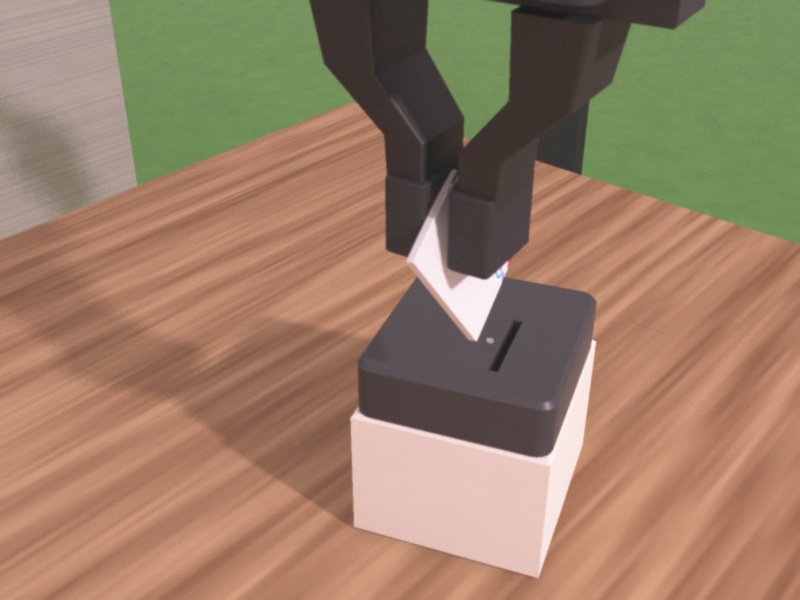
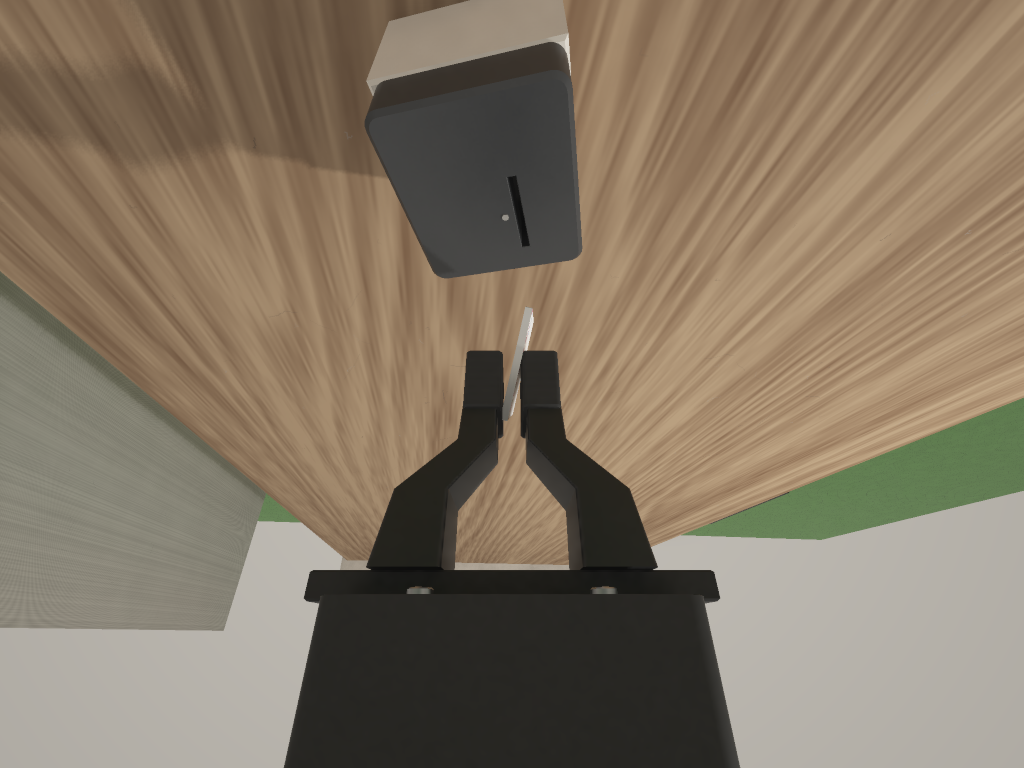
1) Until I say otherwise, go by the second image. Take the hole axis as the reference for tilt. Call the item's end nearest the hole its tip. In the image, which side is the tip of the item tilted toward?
Right

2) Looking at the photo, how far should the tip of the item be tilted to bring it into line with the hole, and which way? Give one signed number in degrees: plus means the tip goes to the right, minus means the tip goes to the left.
-14.1°

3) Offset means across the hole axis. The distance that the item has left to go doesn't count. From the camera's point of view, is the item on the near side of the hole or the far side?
The far side.

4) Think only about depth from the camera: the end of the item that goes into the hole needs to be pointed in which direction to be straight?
Away from the camera

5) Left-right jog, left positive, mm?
2.5 mm

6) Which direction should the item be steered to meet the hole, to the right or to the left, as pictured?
It should be steered to the left.

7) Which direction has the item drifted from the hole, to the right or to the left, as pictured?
It has drifted to the right.
